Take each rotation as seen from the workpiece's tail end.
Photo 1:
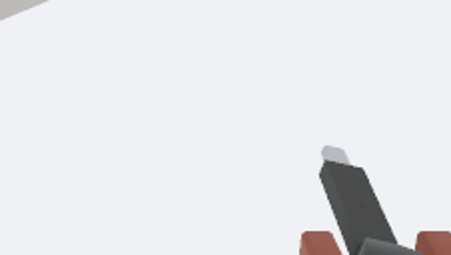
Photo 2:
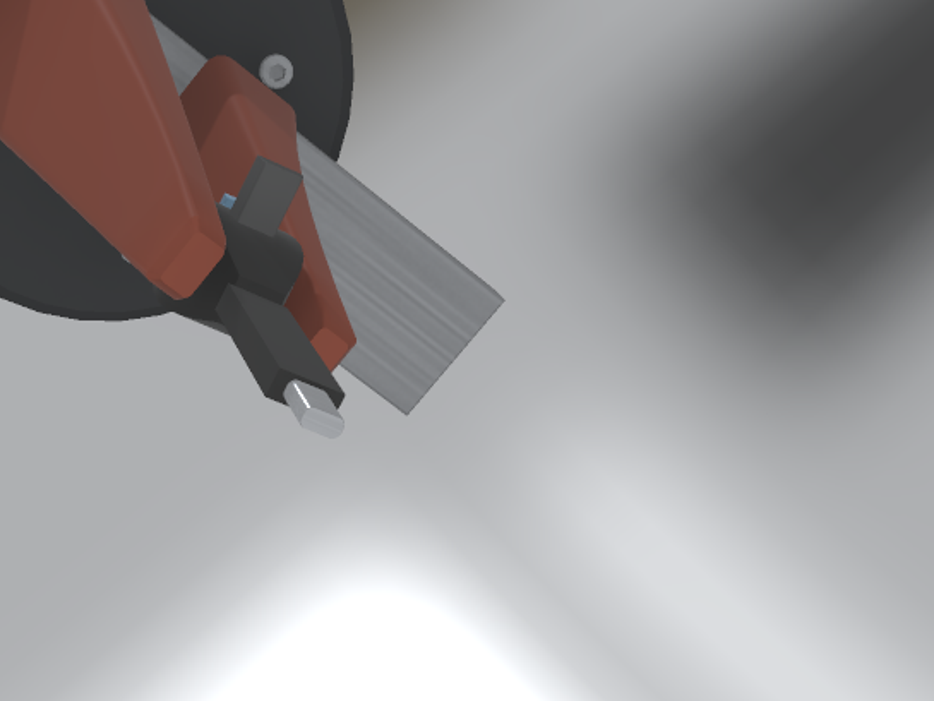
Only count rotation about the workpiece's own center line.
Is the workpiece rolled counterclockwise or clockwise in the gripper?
clockwise

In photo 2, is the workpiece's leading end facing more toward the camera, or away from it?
toward

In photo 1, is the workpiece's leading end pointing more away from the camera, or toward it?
away
